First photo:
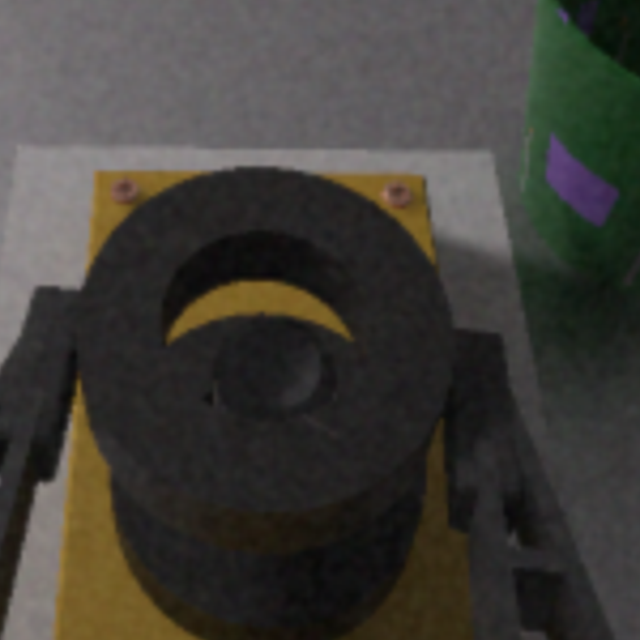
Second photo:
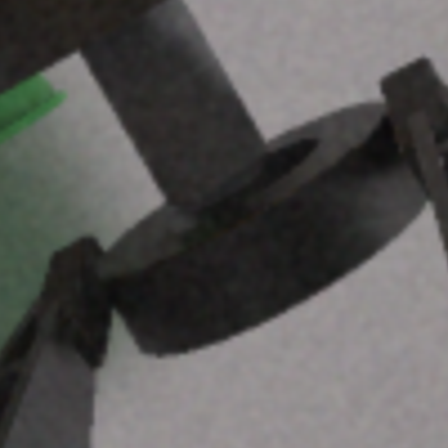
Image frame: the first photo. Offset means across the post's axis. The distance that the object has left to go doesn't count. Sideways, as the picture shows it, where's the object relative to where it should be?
Too far left
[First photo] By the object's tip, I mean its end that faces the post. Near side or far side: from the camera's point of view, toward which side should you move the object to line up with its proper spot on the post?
Far side
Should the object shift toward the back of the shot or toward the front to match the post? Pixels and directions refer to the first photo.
Toward the back
